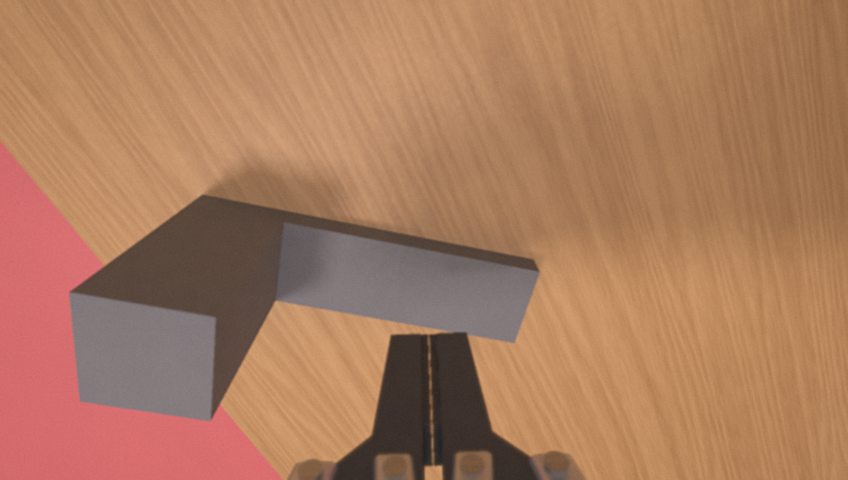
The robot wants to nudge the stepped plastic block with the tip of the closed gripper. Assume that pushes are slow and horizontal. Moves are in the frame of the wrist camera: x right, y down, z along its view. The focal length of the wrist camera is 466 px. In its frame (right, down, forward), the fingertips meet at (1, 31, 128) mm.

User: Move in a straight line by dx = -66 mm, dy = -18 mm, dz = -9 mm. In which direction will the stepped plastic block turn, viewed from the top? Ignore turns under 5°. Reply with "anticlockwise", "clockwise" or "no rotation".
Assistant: anticlockwise

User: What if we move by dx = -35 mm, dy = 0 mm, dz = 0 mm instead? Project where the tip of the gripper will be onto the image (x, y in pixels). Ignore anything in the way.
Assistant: (301, 352)

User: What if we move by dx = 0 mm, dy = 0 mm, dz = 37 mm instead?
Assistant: (429, 327)

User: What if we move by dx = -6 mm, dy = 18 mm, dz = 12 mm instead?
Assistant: (407, 402)

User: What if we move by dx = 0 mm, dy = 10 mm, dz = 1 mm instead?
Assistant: (429, 388)

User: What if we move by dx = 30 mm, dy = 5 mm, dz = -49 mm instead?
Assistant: (608, 455)

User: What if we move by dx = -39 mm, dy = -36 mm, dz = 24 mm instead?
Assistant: (307, 222)

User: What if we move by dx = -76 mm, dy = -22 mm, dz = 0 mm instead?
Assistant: (150, 273)

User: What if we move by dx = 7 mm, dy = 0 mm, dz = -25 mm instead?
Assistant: (460, 379)
